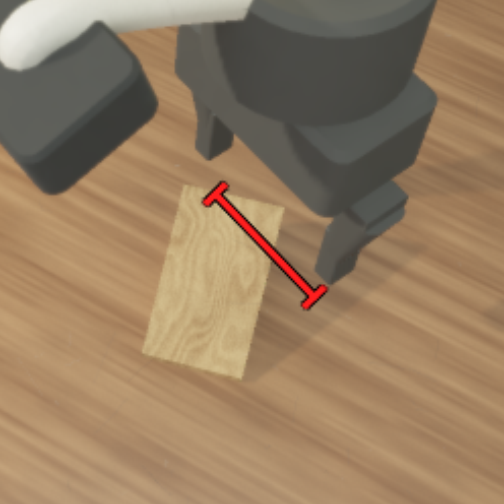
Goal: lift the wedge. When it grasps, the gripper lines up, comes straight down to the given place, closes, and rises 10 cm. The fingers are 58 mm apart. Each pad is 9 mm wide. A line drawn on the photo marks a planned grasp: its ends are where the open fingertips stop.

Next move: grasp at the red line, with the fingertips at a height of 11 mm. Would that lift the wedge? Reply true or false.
false
